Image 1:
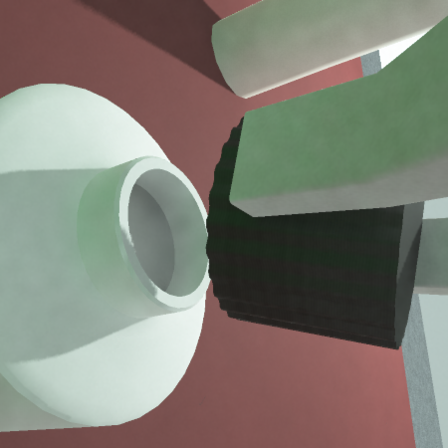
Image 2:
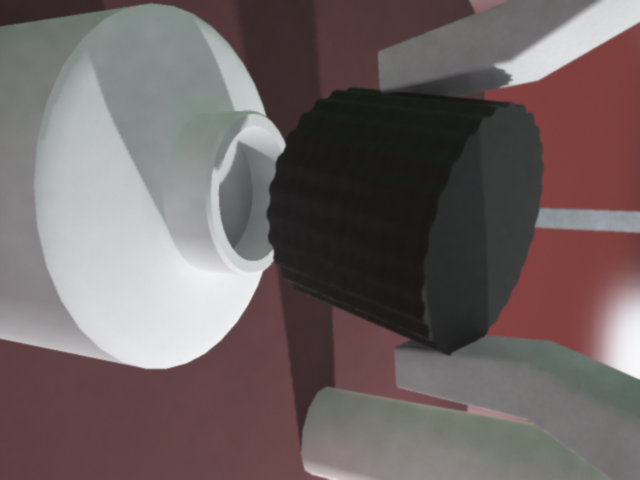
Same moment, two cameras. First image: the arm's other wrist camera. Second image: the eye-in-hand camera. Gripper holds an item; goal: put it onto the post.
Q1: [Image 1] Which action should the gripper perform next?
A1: Tilt the item's tail end 19 degrees up in the image, pivoting on its leading end. Move the item 1.5 mm up in the image and 1.0 mm farther from the camera. Then guide it straight on.

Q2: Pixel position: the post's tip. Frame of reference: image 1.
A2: x=172, y=231

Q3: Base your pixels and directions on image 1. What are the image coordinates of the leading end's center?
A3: x=253, y=217

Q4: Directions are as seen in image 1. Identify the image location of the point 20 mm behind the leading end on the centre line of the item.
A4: x=352, y=227

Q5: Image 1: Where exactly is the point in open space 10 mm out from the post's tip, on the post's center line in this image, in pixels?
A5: x=210, y=221

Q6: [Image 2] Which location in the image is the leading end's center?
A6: x=343, y=196

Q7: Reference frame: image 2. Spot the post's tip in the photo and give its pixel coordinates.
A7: x=257, y=194

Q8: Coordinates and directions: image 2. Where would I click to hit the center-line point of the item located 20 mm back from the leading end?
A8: x=432, y=219

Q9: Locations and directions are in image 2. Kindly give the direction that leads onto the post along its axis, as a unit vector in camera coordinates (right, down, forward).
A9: [-0.91, -0.06, 0.41]

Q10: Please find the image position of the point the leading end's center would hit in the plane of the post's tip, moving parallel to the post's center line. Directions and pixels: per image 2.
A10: x=253, y=193

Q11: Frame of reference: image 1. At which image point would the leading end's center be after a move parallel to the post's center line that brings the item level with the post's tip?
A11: x=171, y=238
